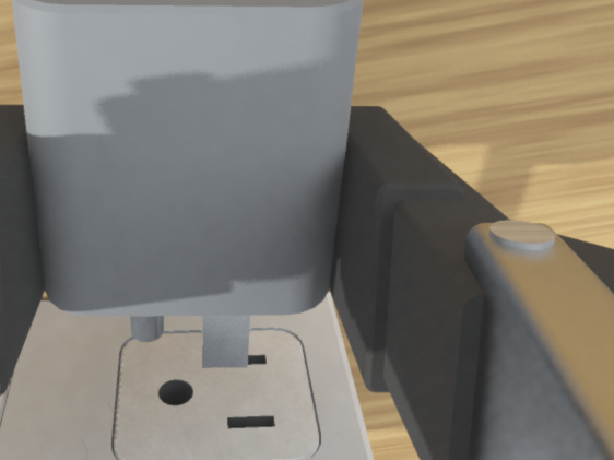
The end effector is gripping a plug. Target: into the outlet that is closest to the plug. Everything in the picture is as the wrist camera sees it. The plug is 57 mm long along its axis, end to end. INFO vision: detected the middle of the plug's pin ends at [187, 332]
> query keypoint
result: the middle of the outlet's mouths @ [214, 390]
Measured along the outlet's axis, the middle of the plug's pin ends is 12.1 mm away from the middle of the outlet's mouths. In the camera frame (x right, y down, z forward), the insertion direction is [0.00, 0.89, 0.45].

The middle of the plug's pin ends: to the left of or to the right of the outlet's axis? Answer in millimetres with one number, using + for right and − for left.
-3.8

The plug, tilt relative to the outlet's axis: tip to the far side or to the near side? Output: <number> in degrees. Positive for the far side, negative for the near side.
3.9

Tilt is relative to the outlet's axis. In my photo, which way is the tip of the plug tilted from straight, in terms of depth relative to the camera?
Away from the camera

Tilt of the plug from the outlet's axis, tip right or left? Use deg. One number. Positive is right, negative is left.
-1.4

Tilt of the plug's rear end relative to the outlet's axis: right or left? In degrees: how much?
1.4° right

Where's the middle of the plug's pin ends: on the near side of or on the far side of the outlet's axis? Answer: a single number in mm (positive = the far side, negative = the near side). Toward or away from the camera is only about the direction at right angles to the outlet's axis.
-0.5

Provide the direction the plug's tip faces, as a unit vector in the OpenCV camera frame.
[-0.02, 0.86, 0.51]

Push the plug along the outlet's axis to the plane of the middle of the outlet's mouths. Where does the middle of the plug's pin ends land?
[189, 394]
